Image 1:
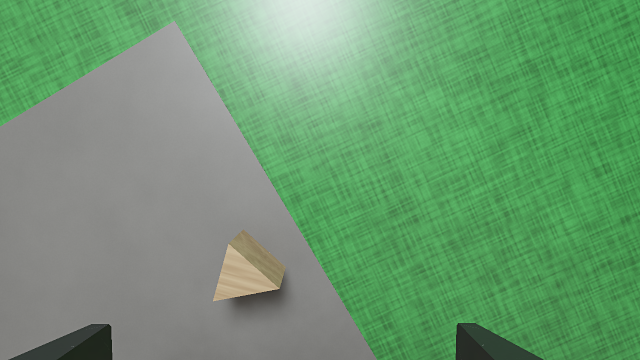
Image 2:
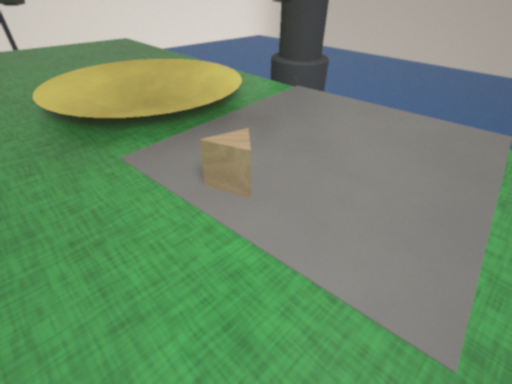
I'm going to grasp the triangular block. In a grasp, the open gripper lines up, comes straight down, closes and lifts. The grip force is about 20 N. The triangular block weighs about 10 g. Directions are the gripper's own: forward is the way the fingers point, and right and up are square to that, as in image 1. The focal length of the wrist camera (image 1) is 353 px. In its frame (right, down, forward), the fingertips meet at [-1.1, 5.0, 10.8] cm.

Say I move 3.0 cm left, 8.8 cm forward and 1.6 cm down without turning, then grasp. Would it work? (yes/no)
yes

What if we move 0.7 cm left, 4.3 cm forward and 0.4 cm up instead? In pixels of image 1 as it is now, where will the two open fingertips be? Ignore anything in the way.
[155, 282] and [401, 281]

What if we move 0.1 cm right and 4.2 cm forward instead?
[172, 291] and [420, 291]

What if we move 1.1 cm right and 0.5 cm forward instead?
[156, 335] and [484, 334]

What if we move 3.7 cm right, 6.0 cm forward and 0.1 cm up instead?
[264, 273] and [484, 273]

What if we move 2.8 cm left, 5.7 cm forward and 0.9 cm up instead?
[121, 261] and [347, 260]

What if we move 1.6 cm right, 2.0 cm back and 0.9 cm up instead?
[128, 350] and [551, 349]
